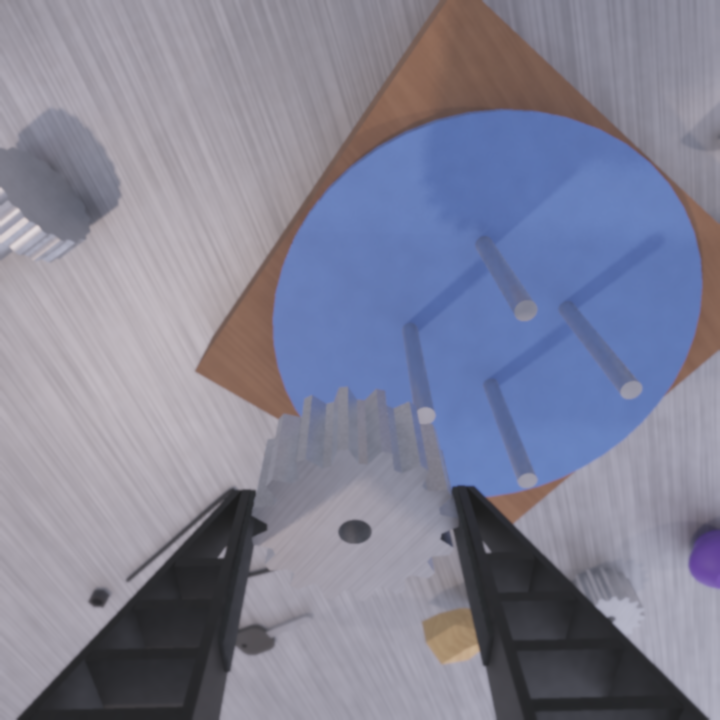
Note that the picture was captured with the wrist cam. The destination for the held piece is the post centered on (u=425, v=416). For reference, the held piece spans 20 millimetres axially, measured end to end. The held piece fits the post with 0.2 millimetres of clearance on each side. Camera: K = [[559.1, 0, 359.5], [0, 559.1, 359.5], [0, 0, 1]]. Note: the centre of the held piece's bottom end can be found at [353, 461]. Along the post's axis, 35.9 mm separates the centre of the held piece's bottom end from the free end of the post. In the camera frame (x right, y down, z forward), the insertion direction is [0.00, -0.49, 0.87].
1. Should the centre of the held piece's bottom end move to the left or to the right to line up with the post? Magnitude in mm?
right, 18 mm

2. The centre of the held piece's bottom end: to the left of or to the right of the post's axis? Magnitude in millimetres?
left, 18 mm

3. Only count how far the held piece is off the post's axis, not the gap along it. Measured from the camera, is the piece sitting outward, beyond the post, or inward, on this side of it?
Inward

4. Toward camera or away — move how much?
15 mm away from the camera.

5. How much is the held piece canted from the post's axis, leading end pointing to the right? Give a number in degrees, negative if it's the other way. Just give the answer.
-1
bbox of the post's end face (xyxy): [414, 407, 435, 424]
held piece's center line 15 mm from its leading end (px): [354, 513]
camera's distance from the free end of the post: 15.8 cm
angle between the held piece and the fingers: 0°
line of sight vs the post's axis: 35°
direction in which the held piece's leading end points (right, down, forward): [-0.02, -0.49, 0.87]
